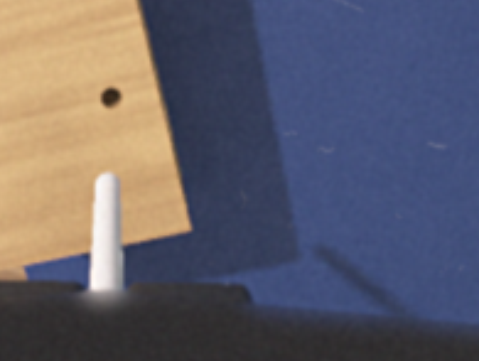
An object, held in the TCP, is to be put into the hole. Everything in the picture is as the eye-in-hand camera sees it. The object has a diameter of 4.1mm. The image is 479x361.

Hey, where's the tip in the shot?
(108, 184)
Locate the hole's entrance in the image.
(111, 98)
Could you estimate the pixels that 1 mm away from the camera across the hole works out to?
4.9
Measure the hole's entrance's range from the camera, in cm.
12.9 cm
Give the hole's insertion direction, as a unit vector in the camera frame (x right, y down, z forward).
[0.04, -0.29, 0.96]
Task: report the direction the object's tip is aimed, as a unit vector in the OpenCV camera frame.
[0.00, -0.33, 0.94]
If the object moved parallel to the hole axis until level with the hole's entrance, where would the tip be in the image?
(112, 140)
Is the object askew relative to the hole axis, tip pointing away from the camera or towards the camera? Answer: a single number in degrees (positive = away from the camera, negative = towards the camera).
-2
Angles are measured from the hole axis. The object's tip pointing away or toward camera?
toward
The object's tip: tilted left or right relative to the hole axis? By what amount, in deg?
2° left
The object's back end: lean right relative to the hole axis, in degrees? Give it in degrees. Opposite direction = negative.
2
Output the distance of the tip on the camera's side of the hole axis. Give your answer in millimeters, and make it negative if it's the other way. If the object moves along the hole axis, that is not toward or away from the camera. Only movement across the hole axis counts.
-9
